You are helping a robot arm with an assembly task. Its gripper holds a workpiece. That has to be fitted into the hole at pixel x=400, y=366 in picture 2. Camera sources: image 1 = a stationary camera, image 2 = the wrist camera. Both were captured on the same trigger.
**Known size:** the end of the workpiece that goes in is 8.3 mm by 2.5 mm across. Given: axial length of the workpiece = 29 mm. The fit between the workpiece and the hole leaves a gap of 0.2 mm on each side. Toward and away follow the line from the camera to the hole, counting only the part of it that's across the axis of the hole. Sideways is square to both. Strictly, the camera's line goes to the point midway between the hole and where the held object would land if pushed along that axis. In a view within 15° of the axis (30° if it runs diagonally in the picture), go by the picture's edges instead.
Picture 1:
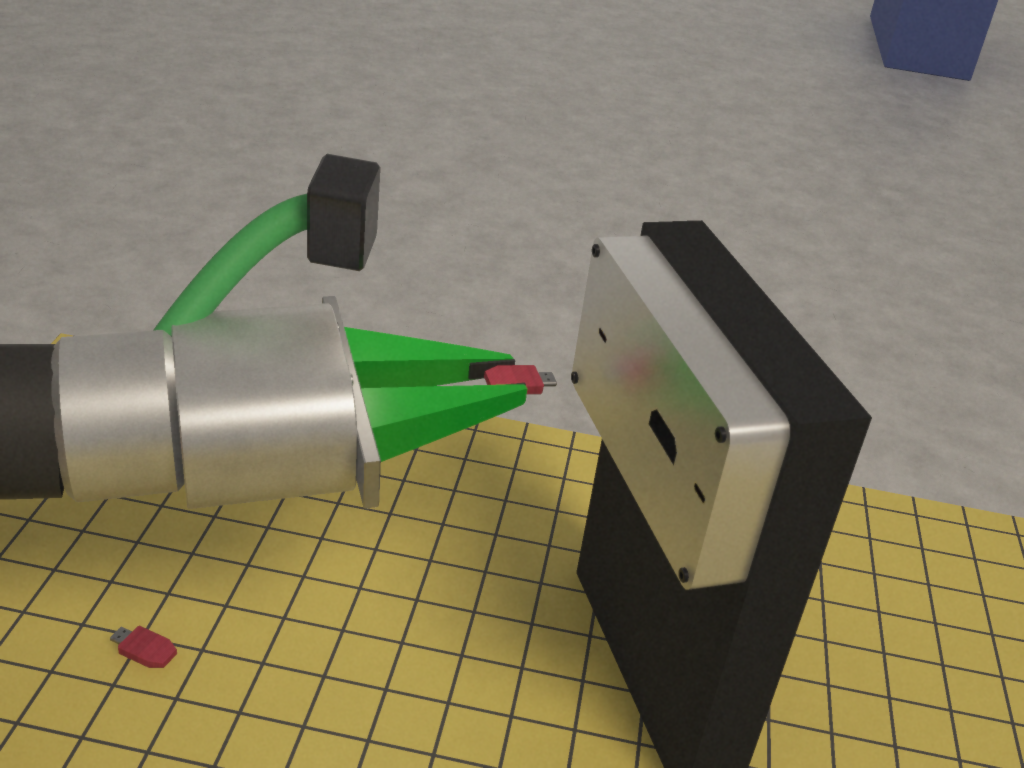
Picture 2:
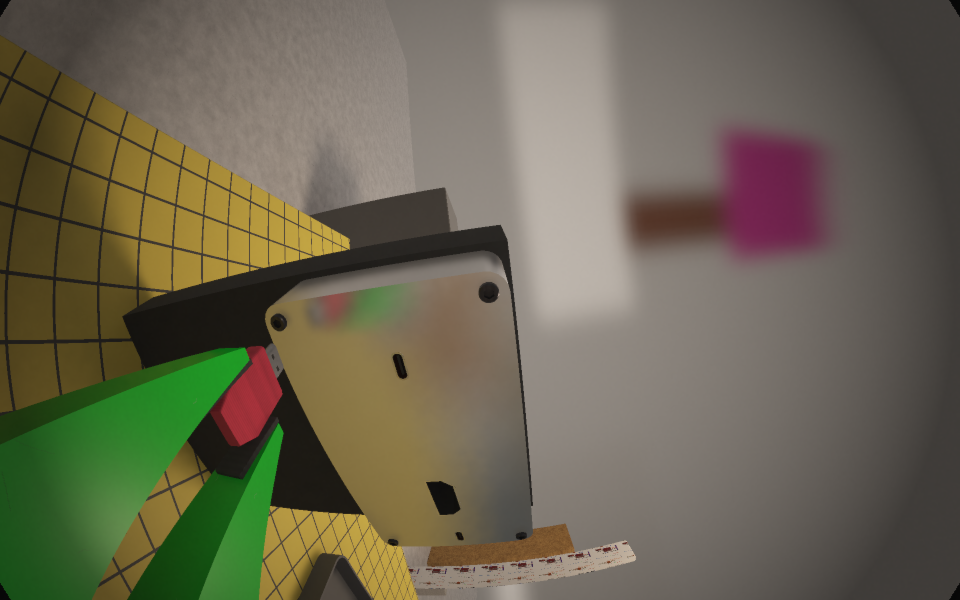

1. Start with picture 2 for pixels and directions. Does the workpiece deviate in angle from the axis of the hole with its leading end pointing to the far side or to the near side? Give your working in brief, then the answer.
If it were straight, the workpiece would be seen about 45° from end-on
It's seen about 42° from end-on
Its tail end leans 45 - 42 = 3° to the near side, so its leading end points to the far side
=> Far side
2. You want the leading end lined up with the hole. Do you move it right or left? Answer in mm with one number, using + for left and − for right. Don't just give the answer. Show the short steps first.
Leading end at (276, 356), hole at (400, 366)
Gap along the axis ≈ 12.2 mm
Pushed straight in, it lands at (295, 335)
Its miss has a component of 106.8 px left
Scale that way ≈ 3.43 px/mm
Offset = 106.8 / 3.43 = 31.1 mm
=> -31.1
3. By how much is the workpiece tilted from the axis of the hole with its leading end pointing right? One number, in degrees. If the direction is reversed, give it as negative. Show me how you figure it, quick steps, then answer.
Leading end at (276, 356)
20 mm back along its center line: (243, 401)
If it were straight, that would be at (239, 401)
The difference has a component of 4.4 px right
At about 4.29 px/mm, that's 4.4 / 4.29 = 1.0 mm
Its tail end leans asin(1.0 / 20) = 3° that way, so its leading end points left
=> -3
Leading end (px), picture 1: (554, 379)
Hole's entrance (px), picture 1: (602, 335)
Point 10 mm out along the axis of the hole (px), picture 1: (579, 336)
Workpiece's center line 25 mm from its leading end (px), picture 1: (497, 380)
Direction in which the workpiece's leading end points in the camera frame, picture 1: [0.95, -0.02, 0.32]
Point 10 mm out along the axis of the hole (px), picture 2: (393, 387)
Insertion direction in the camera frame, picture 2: [-0.02, -0.38, 0.92]
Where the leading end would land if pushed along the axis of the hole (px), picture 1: (581, 377)
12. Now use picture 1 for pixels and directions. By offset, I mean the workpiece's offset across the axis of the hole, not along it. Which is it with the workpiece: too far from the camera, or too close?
Too far from the camera, 28.6 mm.
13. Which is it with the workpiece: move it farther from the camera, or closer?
Move it closer to the camera, 28.6 mm.
